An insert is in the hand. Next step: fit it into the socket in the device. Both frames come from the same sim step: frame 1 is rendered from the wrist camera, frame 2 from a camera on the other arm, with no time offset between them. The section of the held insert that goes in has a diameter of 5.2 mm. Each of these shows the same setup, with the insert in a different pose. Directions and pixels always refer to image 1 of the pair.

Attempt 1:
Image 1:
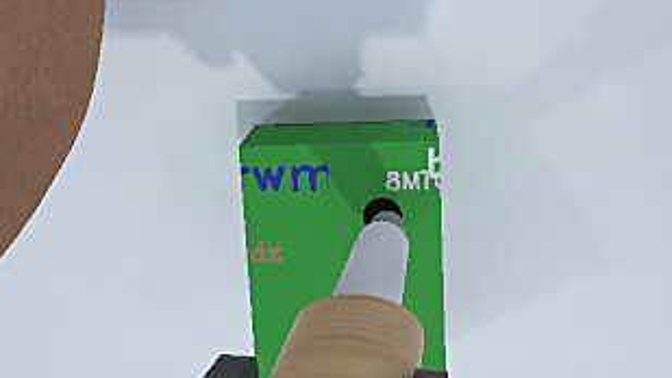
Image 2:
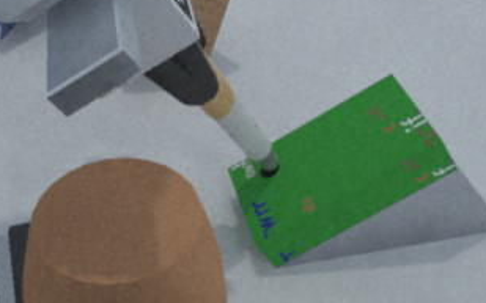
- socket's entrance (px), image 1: (382, 216)
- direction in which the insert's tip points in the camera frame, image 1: [0.16, -0.18, 0.97]

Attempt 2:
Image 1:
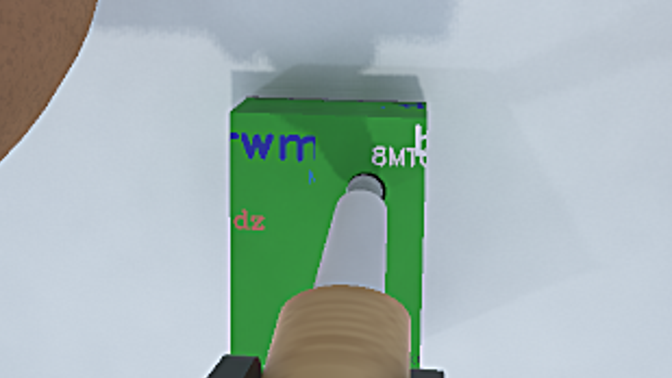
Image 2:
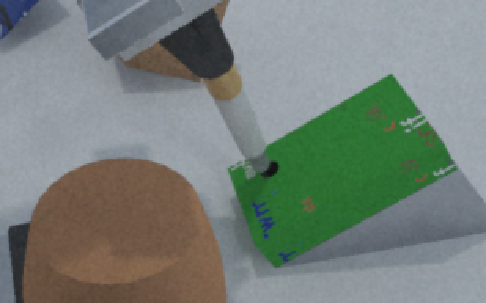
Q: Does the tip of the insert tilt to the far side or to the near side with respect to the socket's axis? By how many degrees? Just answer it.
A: near side, 10 degrees
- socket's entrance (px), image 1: (366, 191)
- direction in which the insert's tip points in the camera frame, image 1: [0.10, -0.31, 0.95]

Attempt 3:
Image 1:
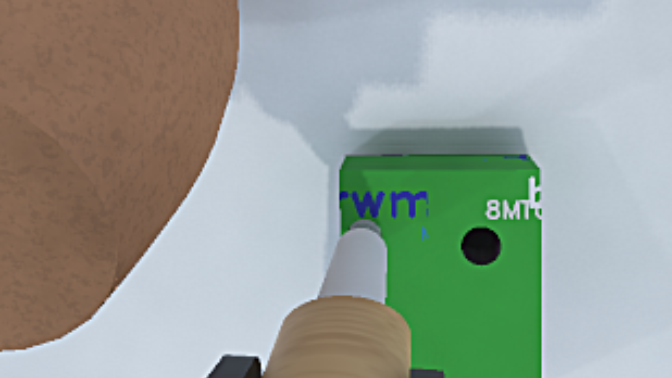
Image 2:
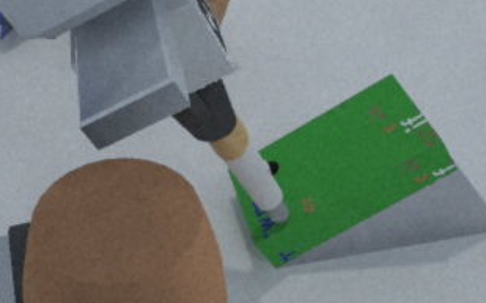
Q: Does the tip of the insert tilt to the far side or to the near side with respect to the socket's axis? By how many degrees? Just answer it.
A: near side, 4 degrees
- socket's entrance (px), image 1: (481, 246)
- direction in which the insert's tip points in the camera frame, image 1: [0.10, -0.14, 0.98]

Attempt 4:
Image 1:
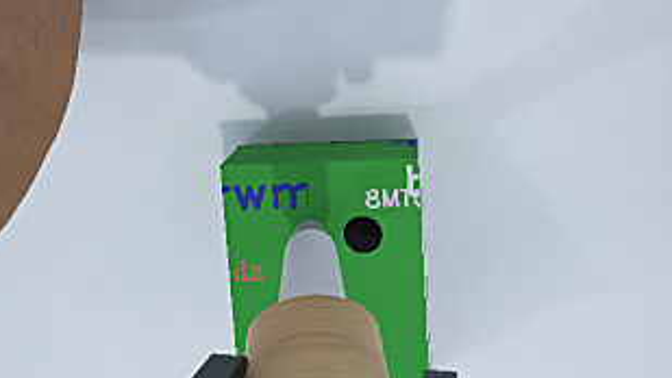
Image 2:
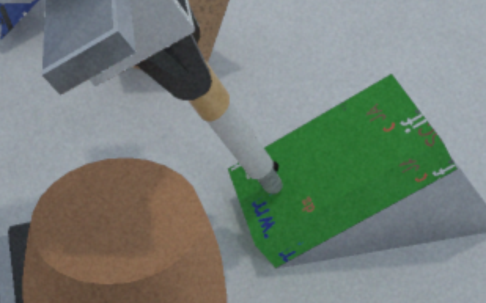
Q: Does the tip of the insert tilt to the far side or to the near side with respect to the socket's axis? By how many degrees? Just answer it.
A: far side, 3 degrees
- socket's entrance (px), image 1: (362, 234)
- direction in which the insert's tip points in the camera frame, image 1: [-0.05, -0.14, 0.99]

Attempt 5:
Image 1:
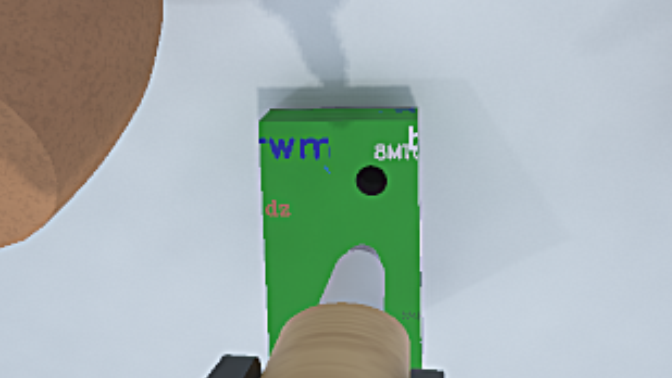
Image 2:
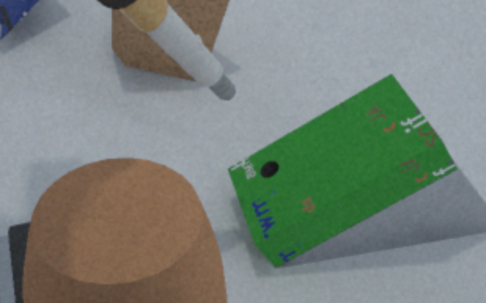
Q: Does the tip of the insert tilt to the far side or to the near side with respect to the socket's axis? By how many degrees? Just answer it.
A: far side, 5 degrees
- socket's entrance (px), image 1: (371, 180)
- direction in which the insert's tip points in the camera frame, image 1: [0.09, -0.05, 0.99]
